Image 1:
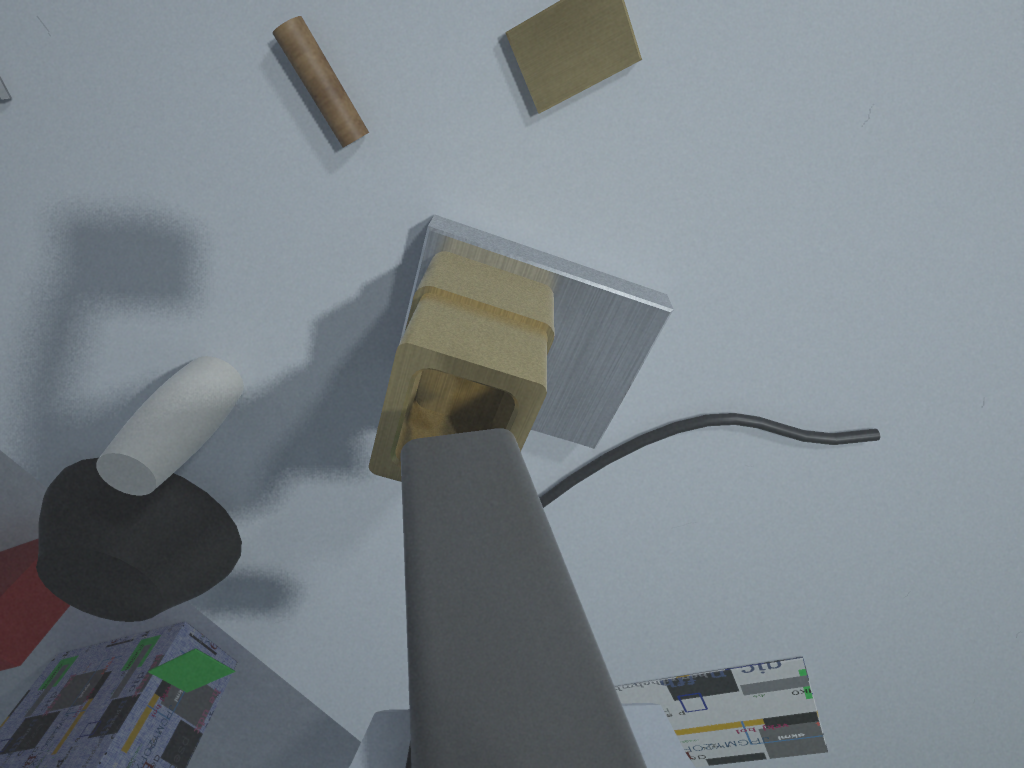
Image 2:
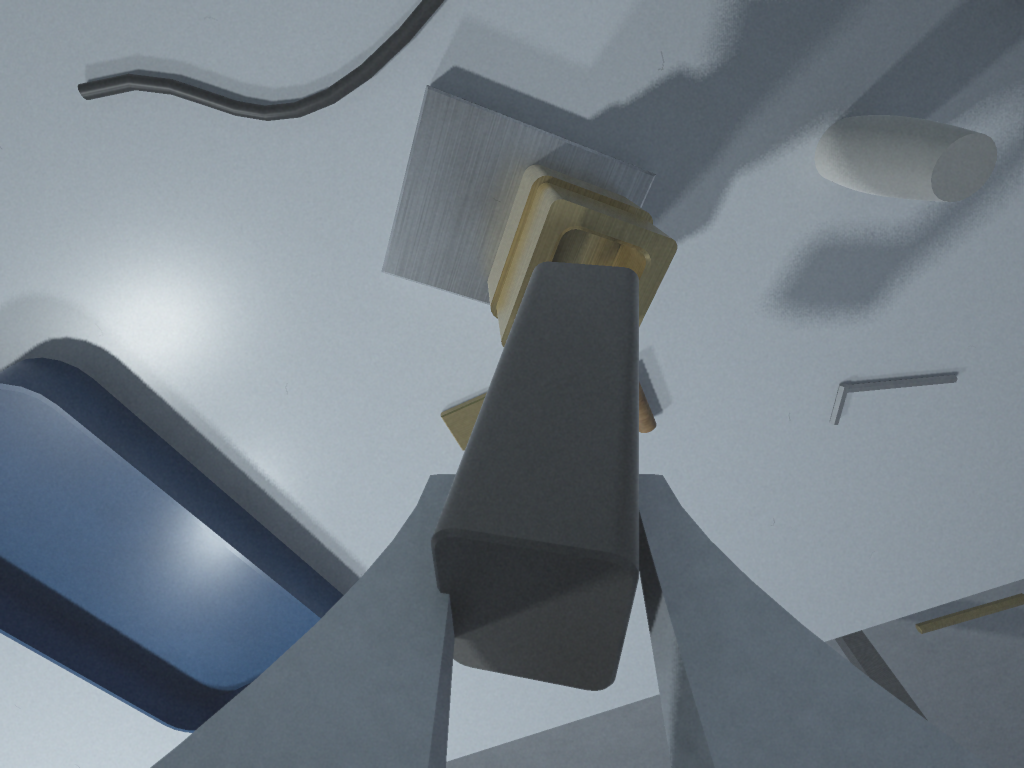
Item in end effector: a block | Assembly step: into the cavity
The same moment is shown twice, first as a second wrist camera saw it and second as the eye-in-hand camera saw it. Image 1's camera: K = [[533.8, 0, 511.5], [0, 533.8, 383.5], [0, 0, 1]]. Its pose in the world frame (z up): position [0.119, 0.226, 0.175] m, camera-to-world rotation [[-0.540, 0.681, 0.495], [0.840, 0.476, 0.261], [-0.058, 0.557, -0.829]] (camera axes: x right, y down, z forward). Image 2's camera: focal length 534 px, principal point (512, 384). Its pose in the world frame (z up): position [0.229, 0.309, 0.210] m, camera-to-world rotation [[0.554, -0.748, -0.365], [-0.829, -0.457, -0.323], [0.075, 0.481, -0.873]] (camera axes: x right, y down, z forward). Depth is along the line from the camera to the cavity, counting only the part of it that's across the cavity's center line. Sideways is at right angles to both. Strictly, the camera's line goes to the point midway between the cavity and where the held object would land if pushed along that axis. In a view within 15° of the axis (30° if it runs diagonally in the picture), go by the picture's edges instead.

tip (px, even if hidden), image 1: (462, 492)
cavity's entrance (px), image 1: (452, 432)
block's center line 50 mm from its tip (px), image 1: (504, 705)
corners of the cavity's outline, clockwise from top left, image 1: (417, 367), (519, 398), (481, 488), (391, 463)
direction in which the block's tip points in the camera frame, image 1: [-0.20, -0.43, 0.88]
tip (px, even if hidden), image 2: (581, 324)
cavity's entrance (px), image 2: (586, 296)
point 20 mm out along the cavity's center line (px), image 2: (602, 323)
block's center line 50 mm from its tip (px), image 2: (556, 467)
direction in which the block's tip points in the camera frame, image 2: [0.19, -0.58, 0.79]
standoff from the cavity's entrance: 20.7 mm
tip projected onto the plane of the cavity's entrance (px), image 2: (567, 295)
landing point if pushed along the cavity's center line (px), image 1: (473, 434)
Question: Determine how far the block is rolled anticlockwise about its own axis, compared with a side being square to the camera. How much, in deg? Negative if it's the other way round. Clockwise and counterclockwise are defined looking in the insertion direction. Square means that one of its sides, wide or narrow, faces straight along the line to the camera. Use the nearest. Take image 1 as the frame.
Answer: -5
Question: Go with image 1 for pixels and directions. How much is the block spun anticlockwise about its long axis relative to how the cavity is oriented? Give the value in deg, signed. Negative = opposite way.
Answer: +19
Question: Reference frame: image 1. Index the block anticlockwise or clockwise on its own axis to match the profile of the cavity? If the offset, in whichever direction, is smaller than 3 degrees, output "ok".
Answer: clockwise
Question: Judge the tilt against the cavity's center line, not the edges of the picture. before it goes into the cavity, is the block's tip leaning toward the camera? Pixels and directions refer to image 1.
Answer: no
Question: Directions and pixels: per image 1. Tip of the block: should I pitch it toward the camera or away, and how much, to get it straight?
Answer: Toward, 11°
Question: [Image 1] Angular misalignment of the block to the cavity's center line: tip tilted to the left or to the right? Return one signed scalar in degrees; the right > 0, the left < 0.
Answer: -13
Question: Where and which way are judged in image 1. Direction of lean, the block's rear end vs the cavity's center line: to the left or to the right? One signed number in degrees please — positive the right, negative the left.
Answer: +13
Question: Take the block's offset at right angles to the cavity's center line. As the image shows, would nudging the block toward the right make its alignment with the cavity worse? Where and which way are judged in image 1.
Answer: Yes
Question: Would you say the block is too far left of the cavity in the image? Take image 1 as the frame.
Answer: No
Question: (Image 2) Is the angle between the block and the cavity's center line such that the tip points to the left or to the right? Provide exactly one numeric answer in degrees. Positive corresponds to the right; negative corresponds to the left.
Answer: +17
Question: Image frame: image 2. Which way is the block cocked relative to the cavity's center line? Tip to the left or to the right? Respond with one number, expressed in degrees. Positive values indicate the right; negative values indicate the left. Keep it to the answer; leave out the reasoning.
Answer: +17
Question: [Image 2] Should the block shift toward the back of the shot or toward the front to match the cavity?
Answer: Toward the back
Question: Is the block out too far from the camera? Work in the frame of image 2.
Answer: No
